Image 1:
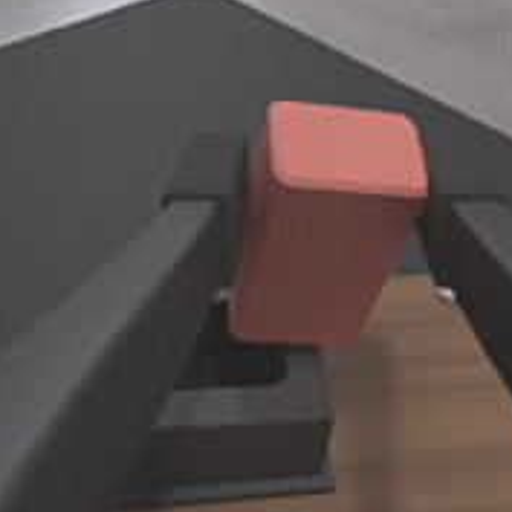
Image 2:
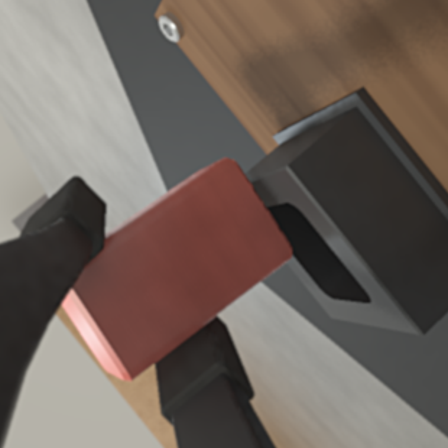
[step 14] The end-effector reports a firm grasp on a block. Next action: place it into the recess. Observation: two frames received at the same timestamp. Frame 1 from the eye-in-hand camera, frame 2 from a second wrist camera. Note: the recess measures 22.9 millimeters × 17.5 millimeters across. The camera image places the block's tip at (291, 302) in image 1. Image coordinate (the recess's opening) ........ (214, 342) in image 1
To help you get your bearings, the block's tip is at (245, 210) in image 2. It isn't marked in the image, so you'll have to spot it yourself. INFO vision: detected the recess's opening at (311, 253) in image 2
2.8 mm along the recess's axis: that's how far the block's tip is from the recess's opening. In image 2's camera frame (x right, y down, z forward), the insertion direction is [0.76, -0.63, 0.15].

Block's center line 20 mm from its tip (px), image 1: (319, 227)
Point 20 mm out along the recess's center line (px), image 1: (220, 254)
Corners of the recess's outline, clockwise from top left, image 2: (255, 209), (293, 200), (377, 305), (327, 298)
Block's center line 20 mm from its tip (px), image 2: (164, 268)
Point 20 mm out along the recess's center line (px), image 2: (231, 325)
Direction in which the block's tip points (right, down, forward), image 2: [0.80, -0.53, 0.27]
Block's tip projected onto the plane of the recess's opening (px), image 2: (256, 201)
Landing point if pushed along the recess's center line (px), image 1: (290, 313)
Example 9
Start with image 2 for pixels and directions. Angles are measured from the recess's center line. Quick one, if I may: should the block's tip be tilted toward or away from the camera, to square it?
Toward
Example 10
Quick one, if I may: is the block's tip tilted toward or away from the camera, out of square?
Away
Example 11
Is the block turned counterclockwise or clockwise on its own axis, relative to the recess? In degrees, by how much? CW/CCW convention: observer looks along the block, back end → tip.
2° clockwise
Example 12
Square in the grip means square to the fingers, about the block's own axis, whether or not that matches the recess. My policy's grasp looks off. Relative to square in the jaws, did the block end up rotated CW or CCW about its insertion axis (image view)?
CCW
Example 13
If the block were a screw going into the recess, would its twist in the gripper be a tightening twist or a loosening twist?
It would be a loosening twist of 6 degrees.
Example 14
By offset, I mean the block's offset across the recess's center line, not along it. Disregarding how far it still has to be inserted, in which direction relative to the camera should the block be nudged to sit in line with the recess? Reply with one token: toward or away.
toward
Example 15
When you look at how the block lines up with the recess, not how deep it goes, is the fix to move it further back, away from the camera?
No
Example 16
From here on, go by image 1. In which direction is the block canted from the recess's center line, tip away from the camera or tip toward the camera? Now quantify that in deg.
6° away
